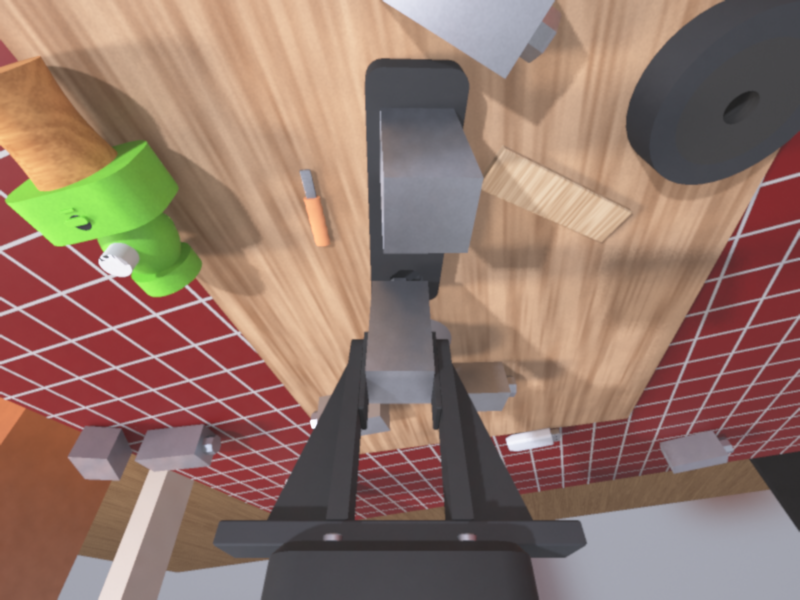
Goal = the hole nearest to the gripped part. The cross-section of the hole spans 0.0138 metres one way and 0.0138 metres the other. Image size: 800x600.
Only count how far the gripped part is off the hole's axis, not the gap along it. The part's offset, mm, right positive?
-3.2 mm
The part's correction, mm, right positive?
3.2 mm
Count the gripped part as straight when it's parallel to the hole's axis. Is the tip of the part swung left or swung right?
It's swung right.
